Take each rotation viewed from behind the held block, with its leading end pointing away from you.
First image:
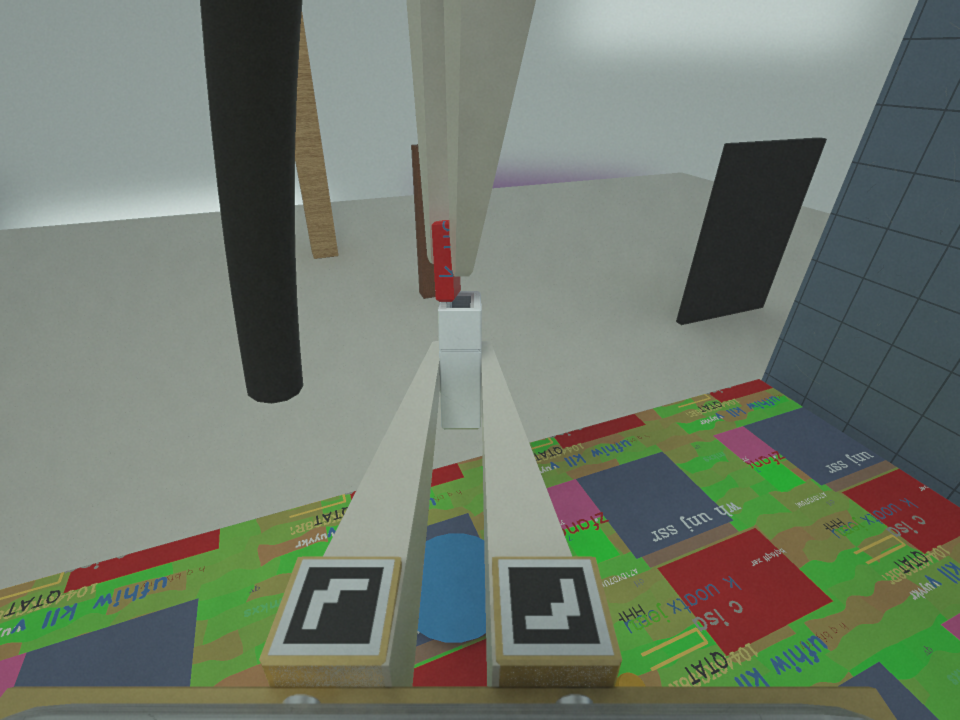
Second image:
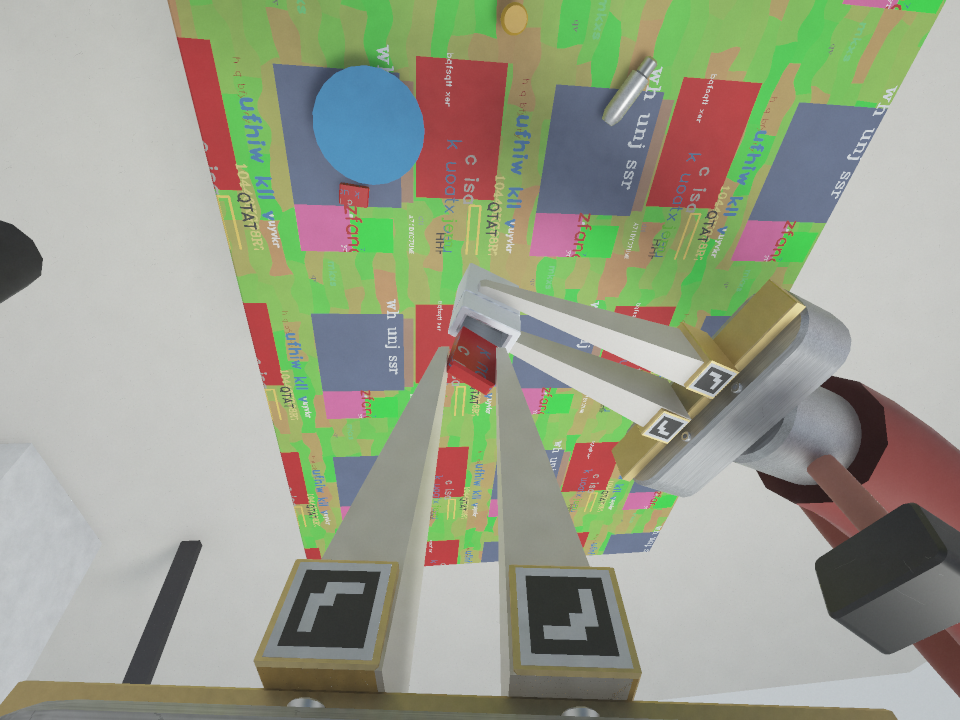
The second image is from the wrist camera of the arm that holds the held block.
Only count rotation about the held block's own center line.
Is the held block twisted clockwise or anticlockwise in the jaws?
Clockwise
